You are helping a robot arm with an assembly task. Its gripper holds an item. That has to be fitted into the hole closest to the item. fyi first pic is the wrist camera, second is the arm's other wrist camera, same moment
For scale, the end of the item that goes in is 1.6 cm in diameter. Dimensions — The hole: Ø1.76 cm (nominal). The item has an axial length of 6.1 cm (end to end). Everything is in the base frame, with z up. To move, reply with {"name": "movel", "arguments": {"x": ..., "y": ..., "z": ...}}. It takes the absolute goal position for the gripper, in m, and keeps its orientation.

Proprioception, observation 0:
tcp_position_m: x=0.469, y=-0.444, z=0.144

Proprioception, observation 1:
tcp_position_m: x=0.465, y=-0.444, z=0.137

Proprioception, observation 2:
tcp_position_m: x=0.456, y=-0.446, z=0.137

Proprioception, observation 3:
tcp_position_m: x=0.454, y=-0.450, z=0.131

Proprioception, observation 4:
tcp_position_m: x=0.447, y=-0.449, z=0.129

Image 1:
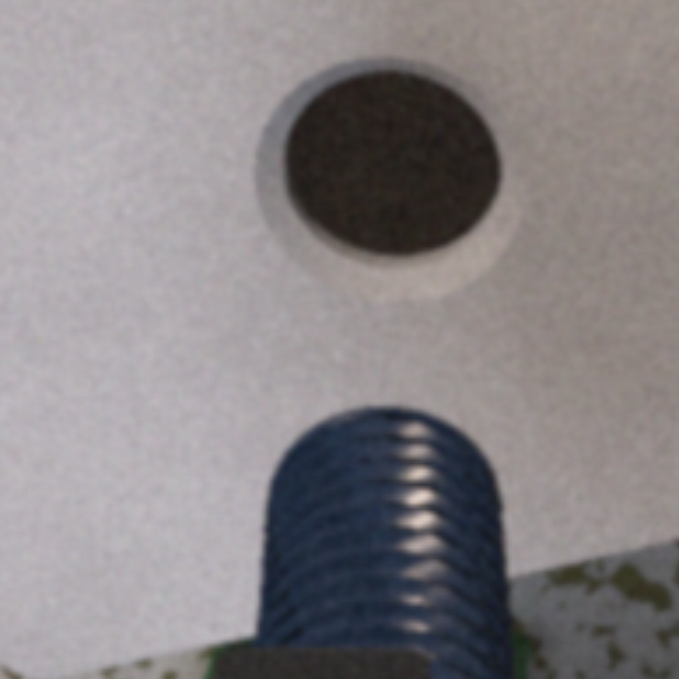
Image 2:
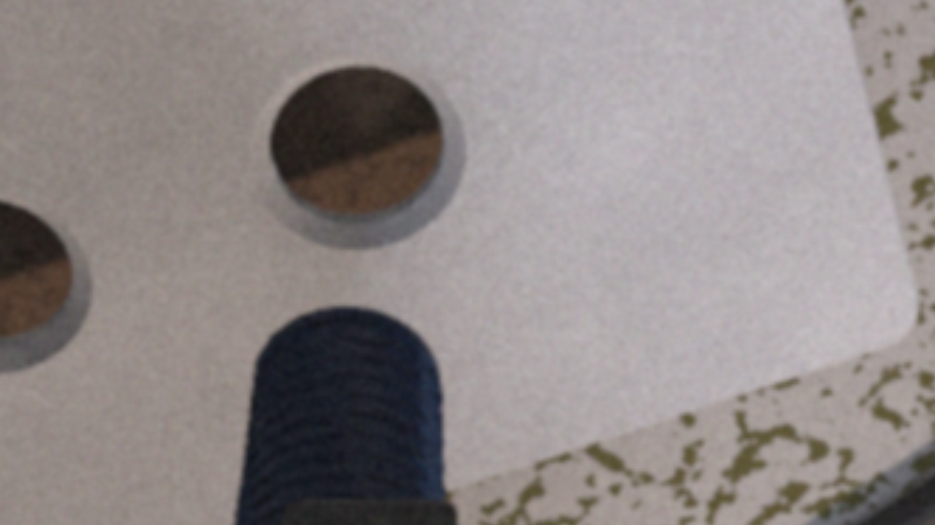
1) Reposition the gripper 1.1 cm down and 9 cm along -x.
{"name": "movel", "arguments": {"x": 0.357, "y": -0.449, "z": 0.118}}

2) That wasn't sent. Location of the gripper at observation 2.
x=0.456, y=-0.446, z=0.137
